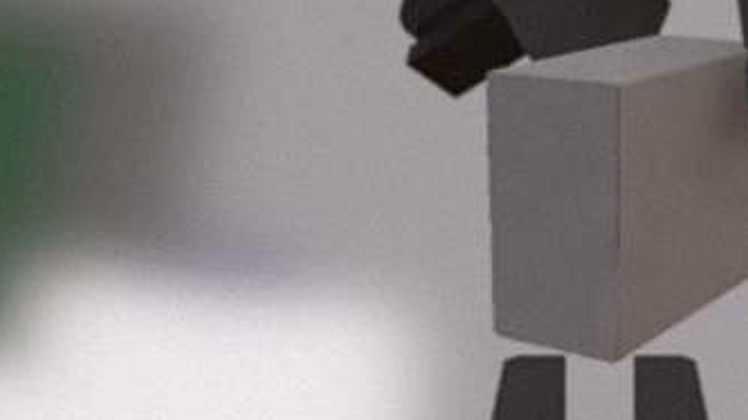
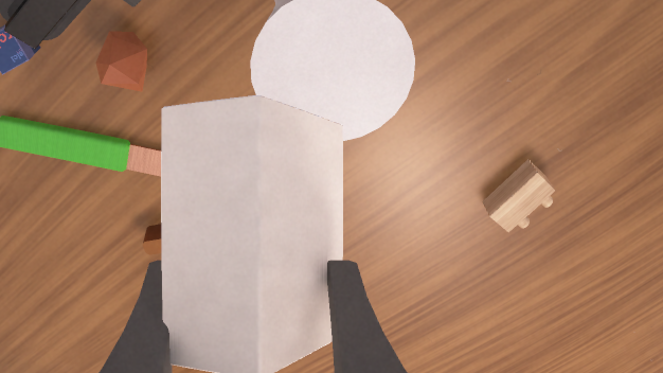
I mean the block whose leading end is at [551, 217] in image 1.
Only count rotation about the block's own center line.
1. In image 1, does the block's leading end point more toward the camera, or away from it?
Toward
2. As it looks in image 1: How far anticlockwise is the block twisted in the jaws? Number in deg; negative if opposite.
-29.8
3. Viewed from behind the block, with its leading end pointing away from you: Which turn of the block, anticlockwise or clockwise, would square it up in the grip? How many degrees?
Clockwise, 29.8°
